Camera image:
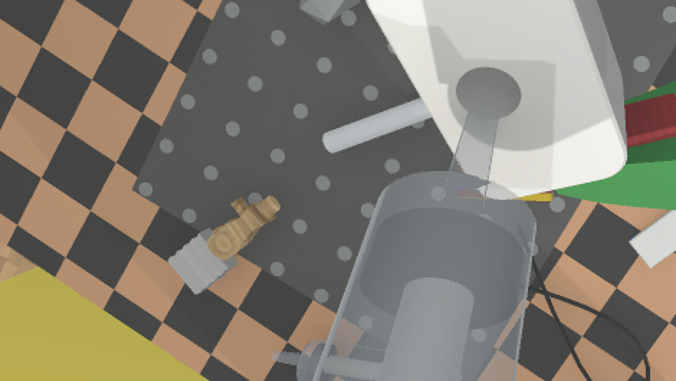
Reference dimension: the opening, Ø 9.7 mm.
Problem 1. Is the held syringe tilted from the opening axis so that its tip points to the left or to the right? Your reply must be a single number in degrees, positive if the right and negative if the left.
1

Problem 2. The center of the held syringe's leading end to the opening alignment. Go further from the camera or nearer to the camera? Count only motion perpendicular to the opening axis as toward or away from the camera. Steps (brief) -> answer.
Tip at [483, 117], opening at [488, 93]
Gap along the axis ≈ 0.5 mm
Pushed straight in, it lands at [483, 115]
Its miss has a component of 22.0 px further from the camera
Scale that way ≈ 5.19 px/mm
Offset = 22.0 / 5.19 = 4.2 mm
=> Nearer

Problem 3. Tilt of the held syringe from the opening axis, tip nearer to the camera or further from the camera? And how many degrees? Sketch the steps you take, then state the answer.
If it were straight, the held syringe would be seen about 40° from end-on
It's seen about 49° from end-on
Its rear end leans 49 - 40 = 9° further from the camera, so its tip points nearer to the camera
=> Nearer, 9 degrees

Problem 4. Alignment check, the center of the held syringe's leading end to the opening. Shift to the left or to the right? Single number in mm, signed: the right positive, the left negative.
0.0
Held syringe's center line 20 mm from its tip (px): [455, 230]
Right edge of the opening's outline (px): [520, 100]
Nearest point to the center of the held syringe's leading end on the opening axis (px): [488, 95]
